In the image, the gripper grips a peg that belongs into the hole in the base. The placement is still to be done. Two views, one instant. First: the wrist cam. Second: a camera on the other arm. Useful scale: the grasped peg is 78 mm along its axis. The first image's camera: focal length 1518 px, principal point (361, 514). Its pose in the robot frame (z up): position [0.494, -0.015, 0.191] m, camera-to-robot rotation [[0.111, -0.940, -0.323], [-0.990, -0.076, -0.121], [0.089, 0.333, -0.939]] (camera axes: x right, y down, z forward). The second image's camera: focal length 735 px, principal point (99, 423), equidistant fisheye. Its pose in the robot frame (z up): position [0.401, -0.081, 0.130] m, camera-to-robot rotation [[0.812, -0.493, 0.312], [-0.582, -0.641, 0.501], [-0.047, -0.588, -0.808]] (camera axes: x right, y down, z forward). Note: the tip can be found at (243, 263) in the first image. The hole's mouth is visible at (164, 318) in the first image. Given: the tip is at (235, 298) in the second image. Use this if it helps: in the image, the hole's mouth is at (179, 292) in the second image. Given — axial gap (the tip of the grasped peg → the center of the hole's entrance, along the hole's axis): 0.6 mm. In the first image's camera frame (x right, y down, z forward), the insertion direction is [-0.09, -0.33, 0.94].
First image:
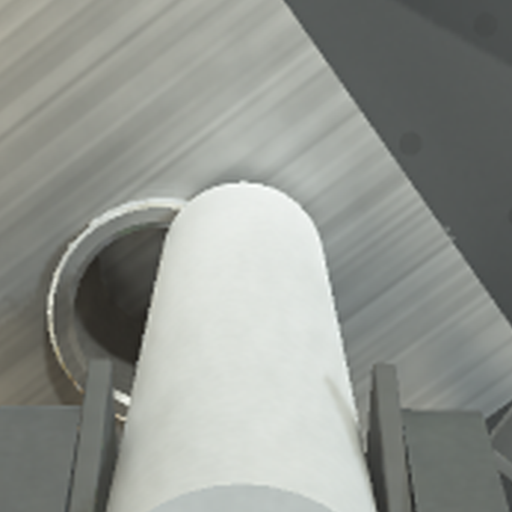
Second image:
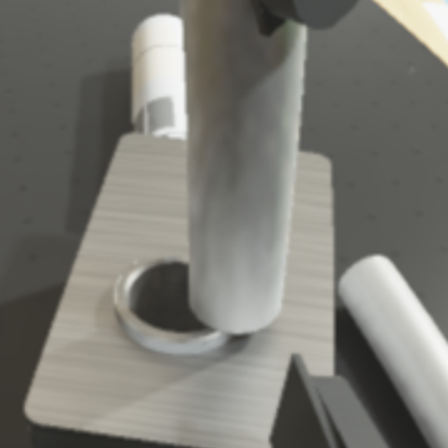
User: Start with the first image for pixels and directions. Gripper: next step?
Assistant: Swing the peg's back end 3° toward the top of the picture, pivoting on its tip. Move the peg 8 mm to the left and 5 mm toward the bottom of the picture. Then slide it straight in.
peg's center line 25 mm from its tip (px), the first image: (243, 335)
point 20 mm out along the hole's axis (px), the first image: (156, 368)
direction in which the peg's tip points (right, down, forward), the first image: [-0.07, -0.39, 0.92]
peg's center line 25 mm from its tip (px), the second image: (240, 180)
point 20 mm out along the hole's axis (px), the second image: (183, 199)
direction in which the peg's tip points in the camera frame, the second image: [0.10, 0.57, 0.82]
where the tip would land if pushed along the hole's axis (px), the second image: (235, 301)
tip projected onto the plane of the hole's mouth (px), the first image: (243, 262)
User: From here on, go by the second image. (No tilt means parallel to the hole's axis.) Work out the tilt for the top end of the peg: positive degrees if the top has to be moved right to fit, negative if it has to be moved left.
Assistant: +3°
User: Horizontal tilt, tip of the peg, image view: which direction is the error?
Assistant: Right
